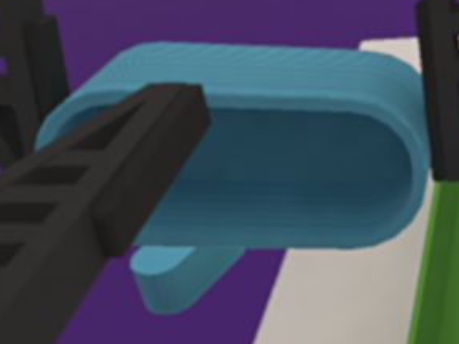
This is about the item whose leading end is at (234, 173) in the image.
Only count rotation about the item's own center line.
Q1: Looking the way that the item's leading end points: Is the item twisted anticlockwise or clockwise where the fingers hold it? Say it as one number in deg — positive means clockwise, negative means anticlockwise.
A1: -6.8
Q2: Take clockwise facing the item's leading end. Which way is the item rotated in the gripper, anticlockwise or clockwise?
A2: Clockwise
